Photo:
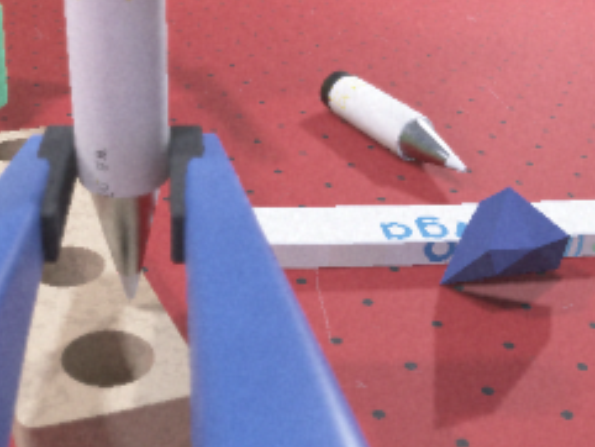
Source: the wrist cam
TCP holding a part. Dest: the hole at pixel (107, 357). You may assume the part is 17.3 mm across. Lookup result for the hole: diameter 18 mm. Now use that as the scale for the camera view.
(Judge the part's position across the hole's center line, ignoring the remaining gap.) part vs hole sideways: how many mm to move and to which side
5.1 mm, left
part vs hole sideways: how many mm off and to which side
5.1 mm, right
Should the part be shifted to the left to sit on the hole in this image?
Yes
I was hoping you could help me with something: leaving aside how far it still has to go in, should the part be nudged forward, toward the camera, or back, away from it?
forward
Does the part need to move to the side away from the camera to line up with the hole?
No
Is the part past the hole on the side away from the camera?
Yes
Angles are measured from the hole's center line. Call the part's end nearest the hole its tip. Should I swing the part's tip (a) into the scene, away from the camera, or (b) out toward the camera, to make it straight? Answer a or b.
b
